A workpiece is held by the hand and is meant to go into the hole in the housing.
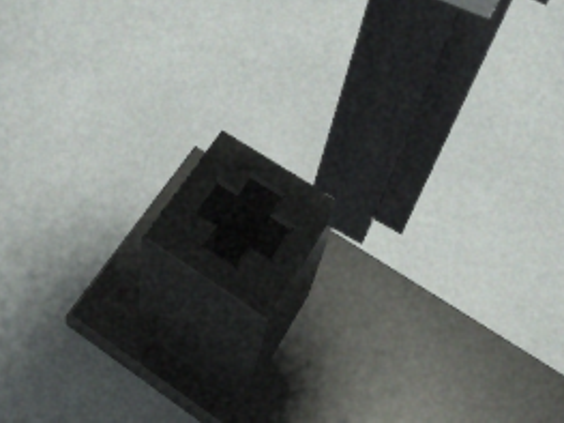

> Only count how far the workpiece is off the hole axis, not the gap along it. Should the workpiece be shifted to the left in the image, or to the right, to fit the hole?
It should be shifted to the left.
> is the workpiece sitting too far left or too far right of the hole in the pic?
too far right
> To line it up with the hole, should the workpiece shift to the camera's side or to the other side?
the other side
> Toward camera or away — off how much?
4.9 mm toward the camera.
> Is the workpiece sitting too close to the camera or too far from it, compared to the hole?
Too close
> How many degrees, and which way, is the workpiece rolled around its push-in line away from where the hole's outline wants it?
3.0° counterclockwise.
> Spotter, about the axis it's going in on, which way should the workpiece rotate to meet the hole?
Clockwise
